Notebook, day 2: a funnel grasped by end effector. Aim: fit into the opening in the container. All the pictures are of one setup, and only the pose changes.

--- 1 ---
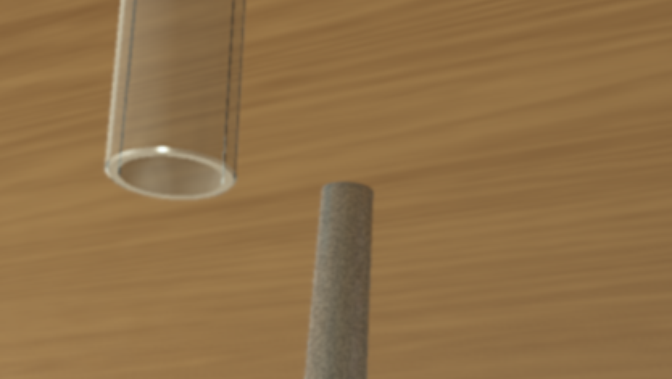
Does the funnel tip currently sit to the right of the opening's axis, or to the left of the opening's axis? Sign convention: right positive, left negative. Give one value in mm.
23

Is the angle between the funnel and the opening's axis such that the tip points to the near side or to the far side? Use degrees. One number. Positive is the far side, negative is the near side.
-1

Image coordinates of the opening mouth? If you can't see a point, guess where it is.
(171, 176)

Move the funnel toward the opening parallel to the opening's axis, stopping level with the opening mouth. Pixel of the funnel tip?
(348, 182)

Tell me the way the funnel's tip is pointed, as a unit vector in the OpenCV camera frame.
[0.05, -0.95, 0.30]

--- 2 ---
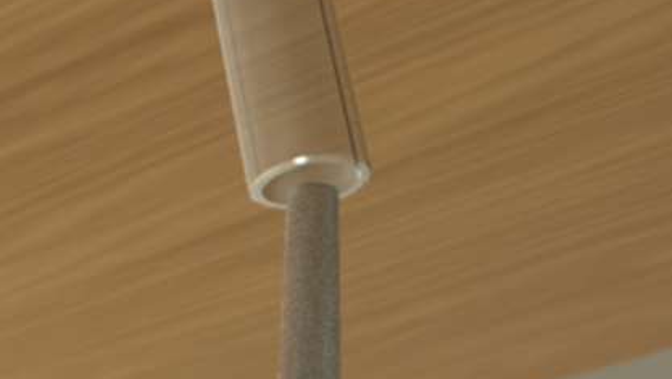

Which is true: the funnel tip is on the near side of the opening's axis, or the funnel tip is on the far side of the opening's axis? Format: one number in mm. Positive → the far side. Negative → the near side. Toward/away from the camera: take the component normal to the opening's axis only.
-4

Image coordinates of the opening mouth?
(311, 184)

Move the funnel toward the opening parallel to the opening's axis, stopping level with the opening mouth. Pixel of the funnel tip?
(309, 174)

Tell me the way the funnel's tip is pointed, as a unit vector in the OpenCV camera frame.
[0.00, -0.95, 0.31]

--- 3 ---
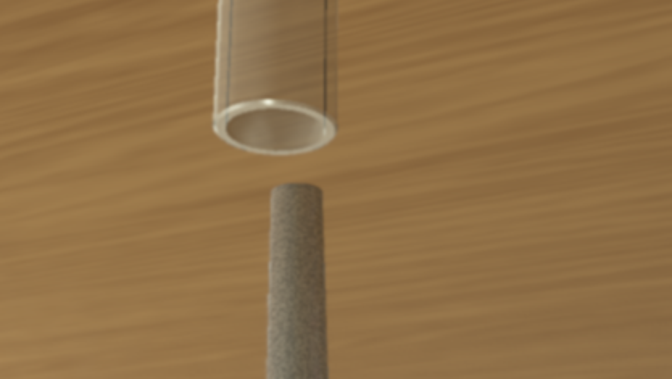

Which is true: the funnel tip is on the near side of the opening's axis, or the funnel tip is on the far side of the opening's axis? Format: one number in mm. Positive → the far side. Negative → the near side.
-2

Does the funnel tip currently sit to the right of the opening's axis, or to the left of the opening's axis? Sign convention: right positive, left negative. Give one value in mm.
3

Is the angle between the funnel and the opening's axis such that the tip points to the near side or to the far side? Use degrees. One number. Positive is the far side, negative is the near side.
0

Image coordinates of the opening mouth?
(275, 130)

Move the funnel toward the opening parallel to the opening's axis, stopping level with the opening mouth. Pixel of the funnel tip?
(298, 123)

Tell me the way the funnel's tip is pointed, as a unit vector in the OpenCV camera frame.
[-0.02, -0.95, 0.32]

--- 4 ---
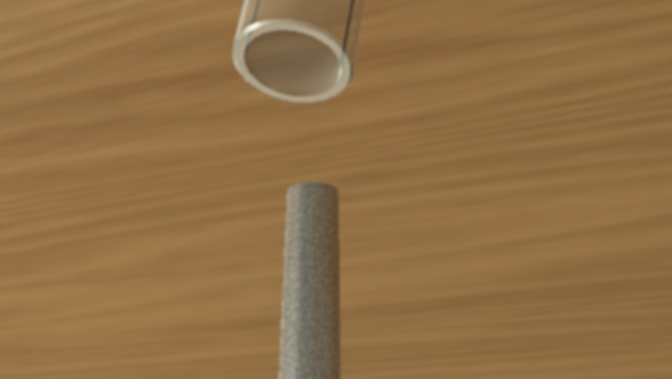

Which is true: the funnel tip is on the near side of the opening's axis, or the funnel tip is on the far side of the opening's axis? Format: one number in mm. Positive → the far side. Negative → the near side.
2

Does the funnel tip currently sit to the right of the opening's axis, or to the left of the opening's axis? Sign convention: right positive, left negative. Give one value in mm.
6

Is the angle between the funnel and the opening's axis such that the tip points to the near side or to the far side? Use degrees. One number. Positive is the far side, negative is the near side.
-11

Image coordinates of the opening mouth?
(292, 64)

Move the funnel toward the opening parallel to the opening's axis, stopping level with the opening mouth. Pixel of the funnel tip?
(333, 83)

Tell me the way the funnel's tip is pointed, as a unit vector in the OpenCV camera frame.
[0.00, -0.95, 0.31]

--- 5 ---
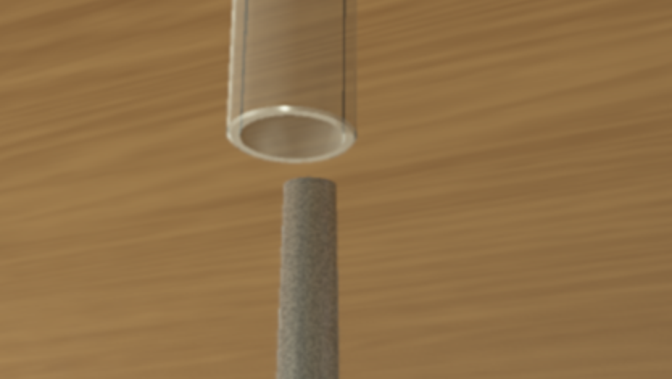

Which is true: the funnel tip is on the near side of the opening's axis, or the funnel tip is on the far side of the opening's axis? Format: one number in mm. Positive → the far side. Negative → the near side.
0

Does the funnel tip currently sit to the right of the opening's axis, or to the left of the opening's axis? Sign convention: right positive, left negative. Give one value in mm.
2

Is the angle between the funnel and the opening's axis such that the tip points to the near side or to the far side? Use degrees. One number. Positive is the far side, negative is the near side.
-3

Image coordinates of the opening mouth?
(292, 137)

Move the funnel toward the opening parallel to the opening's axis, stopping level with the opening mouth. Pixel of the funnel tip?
(311, 137)

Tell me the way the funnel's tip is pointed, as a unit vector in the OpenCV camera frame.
[0.00, -0.97, 0.25]

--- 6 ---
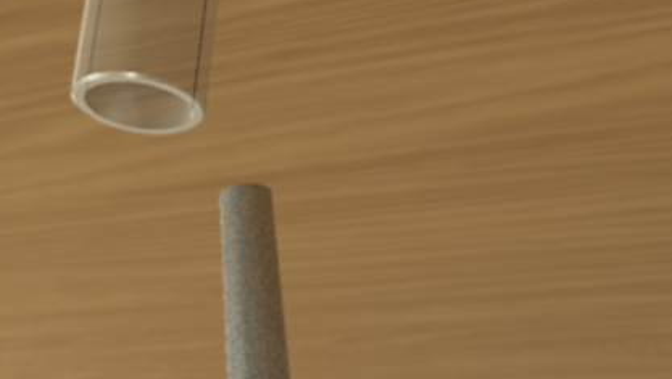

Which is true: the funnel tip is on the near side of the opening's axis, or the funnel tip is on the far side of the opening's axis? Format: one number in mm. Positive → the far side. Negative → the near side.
4

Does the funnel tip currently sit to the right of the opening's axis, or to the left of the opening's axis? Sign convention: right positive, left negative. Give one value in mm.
15

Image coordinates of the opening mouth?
(138, 106)

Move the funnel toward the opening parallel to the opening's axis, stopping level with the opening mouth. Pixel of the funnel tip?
(251, 136)

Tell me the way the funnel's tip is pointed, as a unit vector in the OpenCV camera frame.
[-0.10, -0.95, 0.30]

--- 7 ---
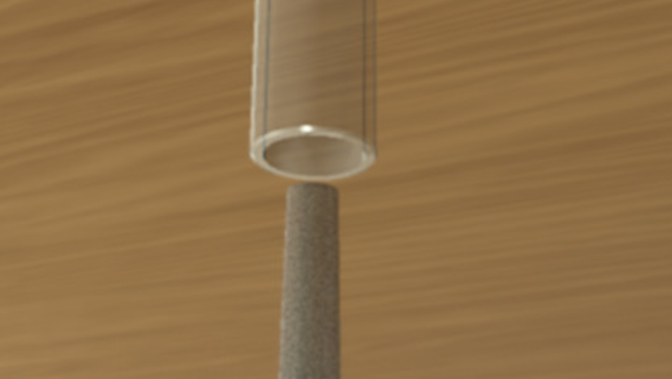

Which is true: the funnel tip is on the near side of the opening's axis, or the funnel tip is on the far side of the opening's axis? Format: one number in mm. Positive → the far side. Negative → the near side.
0

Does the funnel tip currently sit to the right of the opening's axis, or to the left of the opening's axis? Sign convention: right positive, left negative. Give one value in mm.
0

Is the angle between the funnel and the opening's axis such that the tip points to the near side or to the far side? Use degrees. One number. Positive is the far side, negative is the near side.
0

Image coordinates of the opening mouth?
(313, 156)

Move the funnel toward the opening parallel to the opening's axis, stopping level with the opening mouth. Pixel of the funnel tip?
(313, 156)

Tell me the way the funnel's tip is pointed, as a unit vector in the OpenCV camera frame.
[0.00, -0.95, 0.31]

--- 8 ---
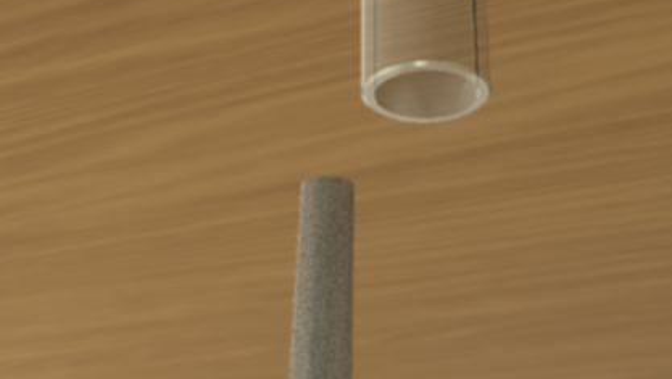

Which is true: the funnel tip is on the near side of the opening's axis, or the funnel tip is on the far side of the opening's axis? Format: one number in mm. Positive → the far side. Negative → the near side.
1

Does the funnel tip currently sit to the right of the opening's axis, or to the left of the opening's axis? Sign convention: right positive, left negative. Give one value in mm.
-13

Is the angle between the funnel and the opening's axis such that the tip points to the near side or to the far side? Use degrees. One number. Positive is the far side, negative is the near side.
-4

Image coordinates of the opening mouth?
(426, 95)

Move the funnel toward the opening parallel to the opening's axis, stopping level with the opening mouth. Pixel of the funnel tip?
(329, 99)

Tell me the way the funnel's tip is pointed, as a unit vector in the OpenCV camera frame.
[0.03, -0.97, 0.25]
